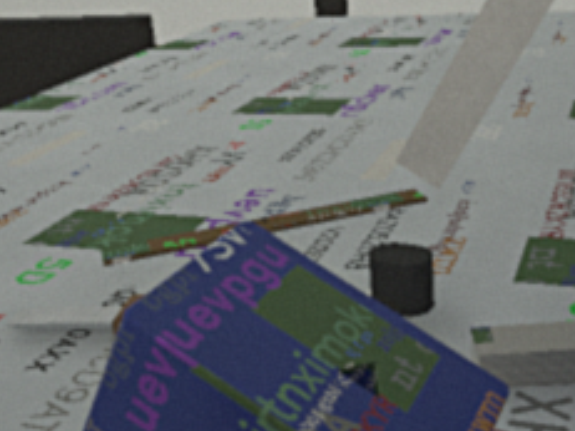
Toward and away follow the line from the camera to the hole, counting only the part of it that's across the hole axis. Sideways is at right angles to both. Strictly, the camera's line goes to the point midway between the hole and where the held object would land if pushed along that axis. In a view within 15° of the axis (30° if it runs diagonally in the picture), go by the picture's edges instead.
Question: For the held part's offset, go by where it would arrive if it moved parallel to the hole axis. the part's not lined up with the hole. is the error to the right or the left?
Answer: to the left

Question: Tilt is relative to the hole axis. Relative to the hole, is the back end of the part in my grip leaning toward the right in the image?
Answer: Yes

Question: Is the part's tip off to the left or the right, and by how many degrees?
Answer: The left, 2.0°
